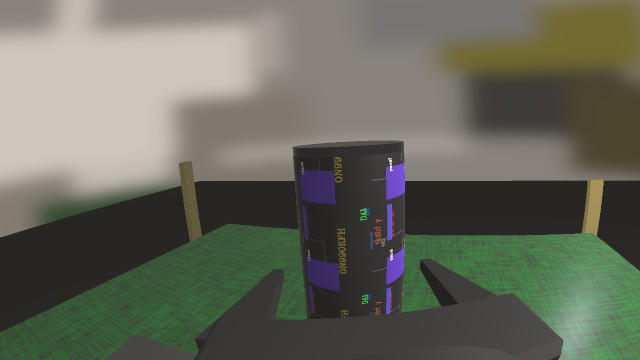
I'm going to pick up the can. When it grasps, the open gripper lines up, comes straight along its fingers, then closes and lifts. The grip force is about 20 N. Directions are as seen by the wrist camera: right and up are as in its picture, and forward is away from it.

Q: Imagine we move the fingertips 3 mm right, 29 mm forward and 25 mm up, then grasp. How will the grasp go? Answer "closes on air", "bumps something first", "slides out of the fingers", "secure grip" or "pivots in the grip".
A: secure grip
